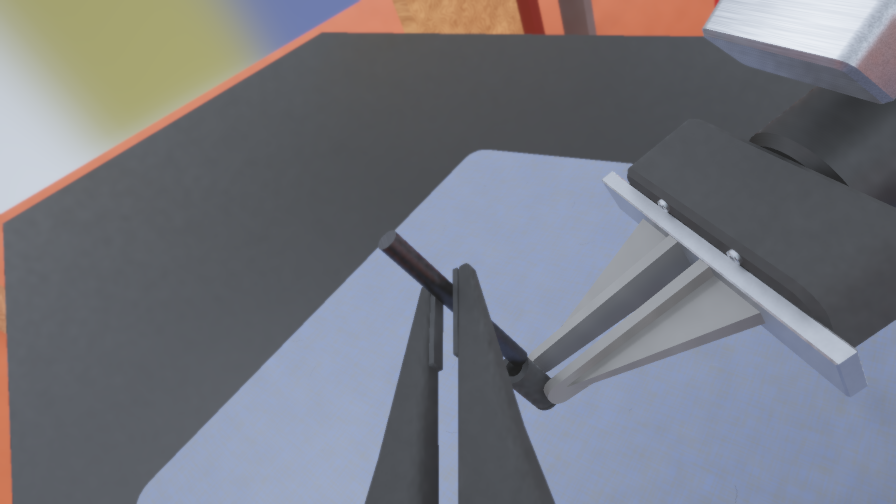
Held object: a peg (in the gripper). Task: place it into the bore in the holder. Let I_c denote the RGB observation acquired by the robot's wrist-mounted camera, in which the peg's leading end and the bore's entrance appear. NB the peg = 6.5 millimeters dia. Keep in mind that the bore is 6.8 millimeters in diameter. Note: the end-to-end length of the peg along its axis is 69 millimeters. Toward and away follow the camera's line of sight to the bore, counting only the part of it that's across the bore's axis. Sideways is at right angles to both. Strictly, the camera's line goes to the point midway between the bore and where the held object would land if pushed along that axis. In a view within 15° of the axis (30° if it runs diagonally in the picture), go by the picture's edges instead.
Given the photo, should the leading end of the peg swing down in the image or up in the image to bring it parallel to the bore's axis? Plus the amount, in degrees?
0°
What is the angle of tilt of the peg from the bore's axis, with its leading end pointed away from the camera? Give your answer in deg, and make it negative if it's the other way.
0
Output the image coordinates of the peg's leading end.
[519, 358]
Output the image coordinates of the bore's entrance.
[513, 367]
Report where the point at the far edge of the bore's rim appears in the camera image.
[508, 362]
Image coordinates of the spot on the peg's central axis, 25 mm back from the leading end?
[478, 321]
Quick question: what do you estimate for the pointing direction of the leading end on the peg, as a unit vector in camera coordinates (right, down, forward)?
[0.59, 0.58, 0.56]
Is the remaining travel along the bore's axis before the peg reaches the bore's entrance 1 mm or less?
Yes
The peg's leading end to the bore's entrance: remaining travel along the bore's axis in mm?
0 mm
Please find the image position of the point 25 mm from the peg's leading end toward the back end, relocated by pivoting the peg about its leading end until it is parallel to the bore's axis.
[478, 322]
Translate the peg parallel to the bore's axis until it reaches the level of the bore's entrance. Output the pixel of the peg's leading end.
[519, 358]
